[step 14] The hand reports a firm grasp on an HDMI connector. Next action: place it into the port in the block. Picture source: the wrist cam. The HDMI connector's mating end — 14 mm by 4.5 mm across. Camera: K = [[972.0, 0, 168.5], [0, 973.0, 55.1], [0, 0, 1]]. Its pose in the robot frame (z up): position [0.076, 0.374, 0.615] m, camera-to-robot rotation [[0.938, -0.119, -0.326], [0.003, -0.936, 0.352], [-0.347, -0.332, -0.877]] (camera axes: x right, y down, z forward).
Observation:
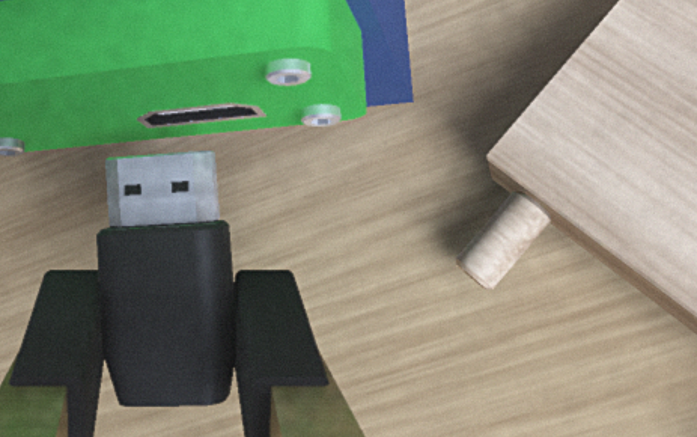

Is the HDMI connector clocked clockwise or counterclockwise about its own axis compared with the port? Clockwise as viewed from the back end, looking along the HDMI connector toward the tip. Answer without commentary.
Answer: Clockwise
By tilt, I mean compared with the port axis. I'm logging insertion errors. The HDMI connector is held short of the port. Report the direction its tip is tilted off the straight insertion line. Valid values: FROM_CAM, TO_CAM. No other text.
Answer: TO_CAM
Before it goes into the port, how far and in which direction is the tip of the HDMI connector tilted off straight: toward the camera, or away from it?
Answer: 14° toward the camera
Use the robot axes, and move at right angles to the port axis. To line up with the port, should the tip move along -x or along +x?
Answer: +x
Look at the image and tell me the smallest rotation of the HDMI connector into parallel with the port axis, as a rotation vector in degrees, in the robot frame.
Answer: [-15, 0, 1]
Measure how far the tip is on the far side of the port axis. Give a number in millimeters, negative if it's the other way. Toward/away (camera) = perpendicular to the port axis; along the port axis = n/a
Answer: 2.1
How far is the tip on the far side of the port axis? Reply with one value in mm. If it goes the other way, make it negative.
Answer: 2.1
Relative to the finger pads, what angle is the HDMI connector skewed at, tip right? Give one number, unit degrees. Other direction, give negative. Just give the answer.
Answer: -4
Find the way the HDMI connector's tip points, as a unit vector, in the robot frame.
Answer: [0.02, 0.97, 0.25]
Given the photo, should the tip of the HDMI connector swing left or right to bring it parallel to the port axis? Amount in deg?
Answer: Right, 4°
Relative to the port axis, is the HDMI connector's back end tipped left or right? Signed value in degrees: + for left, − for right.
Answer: -4
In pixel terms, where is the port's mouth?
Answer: (198, 114)
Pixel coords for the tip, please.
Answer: (158, 154)
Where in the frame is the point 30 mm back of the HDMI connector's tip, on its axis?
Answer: (174, 394)
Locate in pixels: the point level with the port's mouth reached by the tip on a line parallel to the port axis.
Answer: (158, 119)
